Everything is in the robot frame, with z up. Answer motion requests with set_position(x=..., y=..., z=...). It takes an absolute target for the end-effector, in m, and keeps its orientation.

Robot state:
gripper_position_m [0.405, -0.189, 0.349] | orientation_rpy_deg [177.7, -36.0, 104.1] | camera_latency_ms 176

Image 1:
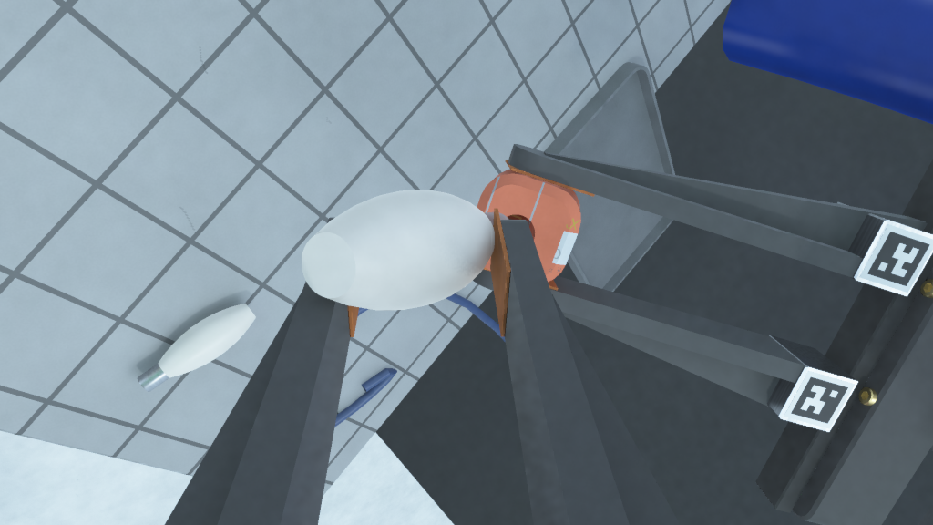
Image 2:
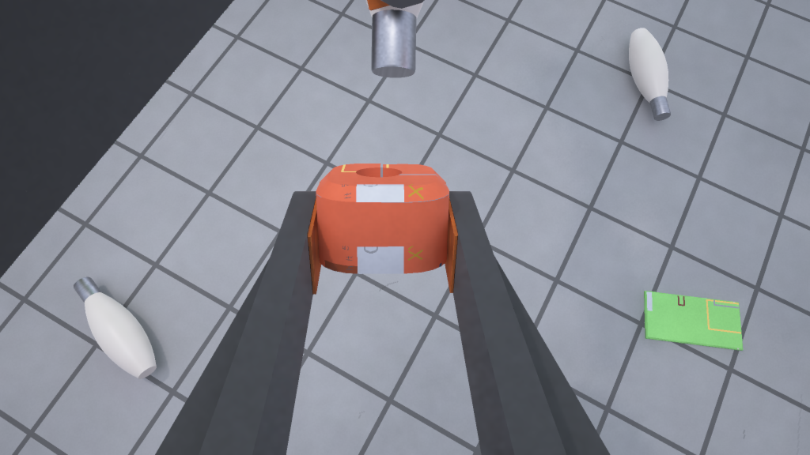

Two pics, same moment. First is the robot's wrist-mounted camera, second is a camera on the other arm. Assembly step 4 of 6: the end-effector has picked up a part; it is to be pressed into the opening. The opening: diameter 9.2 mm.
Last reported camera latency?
176 ms
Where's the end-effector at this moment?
[0.405, -0.189, 0.349]
